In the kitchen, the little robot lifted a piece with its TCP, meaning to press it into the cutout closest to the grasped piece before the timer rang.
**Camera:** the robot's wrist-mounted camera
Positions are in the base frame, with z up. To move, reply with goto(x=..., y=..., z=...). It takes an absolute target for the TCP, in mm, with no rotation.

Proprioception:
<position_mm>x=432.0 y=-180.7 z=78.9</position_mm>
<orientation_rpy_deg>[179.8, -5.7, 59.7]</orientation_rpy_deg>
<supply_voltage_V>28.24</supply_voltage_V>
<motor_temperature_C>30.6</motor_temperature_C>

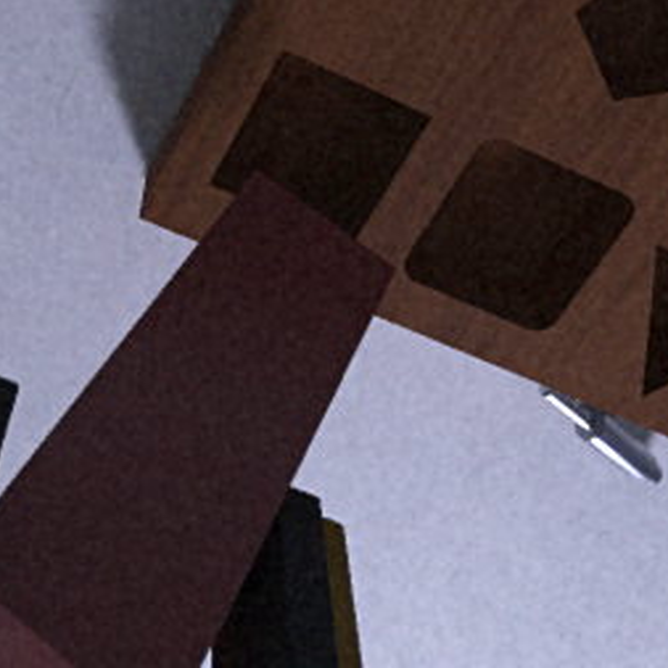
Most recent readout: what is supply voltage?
28.24 V
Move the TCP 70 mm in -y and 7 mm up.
goto(x=432.0, y=-250.7, z=85.9)
